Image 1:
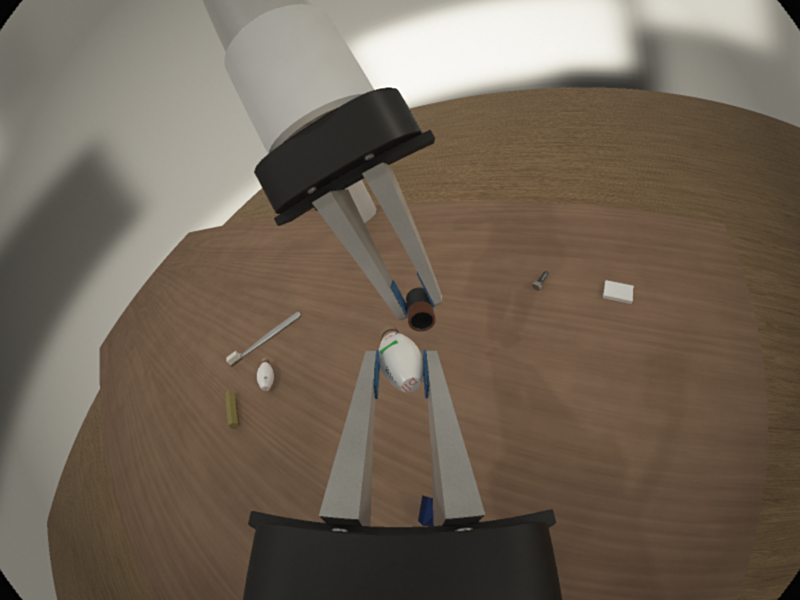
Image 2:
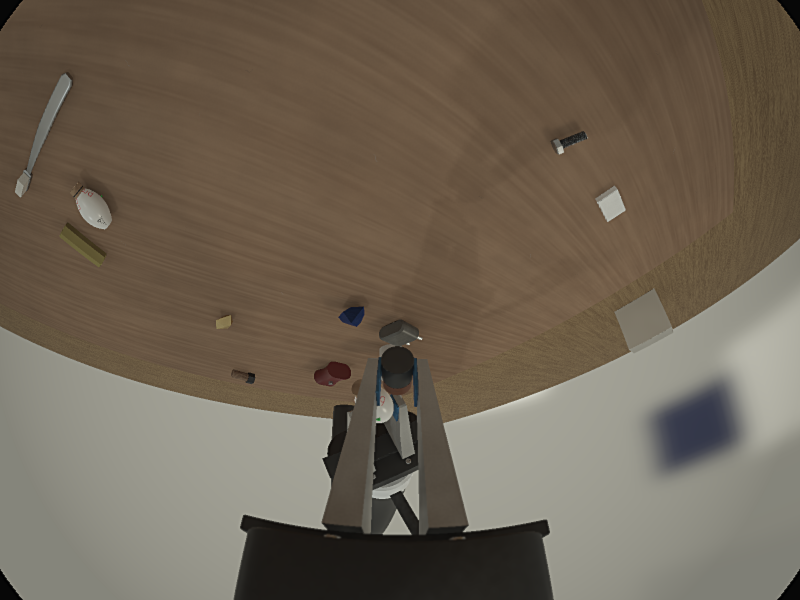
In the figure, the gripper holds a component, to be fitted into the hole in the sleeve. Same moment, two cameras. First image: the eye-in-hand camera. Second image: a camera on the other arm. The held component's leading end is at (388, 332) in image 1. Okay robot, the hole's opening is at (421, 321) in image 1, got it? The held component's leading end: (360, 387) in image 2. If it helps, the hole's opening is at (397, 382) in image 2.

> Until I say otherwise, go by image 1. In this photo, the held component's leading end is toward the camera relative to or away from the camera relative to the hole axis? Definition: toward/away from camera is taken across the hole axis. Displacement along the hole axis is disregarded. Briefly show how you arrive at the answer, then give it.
Image 1: tip at (388, 332), hole at (421, 321)
Image 2: tip at (360, 387), hole at (397, 382)
Let g be the gap along the axis, d the offset away from image 1's camera, and s the offset to the right in image 1
s ≈ -19.8 mm
In image 1 it looks 3.9 mm out along the axis: 0.64 g + 0.77 d + 0.07 s = 3.9
In image 2 it looks 3.5 mm out along the axis: 0.46 g - 0.81 d - 0.36 s = 3.5
Solving: g = 1.7 mm, d = 5.4 mm
=> Away
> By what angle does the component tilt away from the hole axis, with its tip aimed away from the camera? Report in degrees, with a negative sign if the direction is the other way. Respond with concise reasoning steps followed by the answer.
If it were straight, the component would be seen about 41° from end-on
It's seen about 37° from end-on
Its tail end leans 41 - 37 = 4° toward the camera, so its tip points away from the camera
=> +4
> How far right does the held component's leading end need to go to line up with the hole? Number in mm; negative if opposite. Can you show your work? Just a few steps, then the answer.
Tip at (388, 332), hole at (421, 321)
Gap along the axis ≈ 1.9 mm
Pushed straight in, it lands at (388, 330)
Its miss has a component of 33.8 px left
Scale that way ≈ 1.7 px/mm
Offset = 33.8 / 1.7 = 19.9 mm
=> +19.9
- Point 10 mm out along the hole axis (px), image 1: (423, 332)
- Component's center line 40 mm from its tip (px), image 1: (408, 378)
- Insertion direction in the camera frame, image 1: [-0.03, -0.58, 0.82]
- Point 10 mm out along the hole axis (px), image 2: (397, 389)
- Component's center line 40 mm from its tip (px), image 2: (381, 412)
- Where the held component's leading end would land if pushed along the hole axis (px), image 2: (359, 385)
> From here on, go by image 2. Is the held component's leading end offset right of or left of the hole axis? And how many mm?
Left, 20.5 mm
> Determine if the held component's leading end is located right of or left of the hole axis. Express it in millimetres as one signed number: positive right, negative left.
-20.5
